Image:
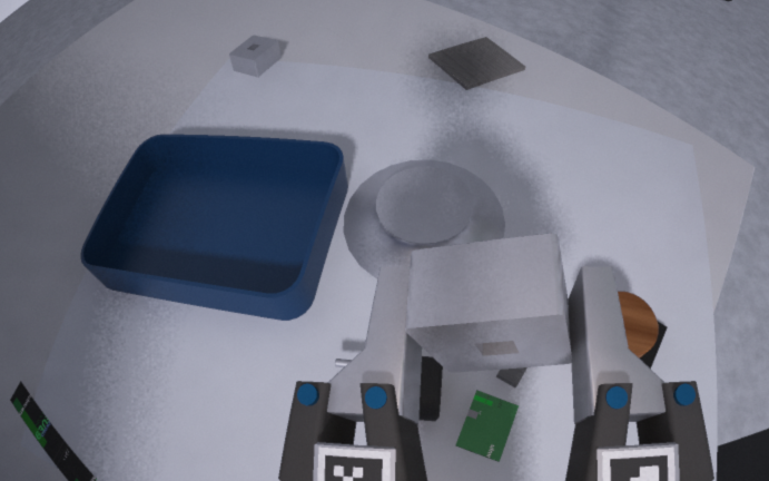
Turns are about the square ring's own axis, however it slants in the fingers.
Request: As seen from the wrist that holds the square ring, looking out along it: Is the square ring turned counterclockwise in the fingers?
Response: Yes
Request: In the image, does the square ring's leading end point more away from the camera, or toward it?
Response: Away
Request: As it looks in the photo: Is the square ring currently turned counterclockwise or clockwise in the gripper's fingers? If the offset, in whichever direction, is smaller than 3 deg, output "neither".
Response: Counterclockwise
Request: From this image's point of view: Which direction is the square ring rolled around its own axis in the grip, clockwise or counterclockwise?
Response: Counterclockwise
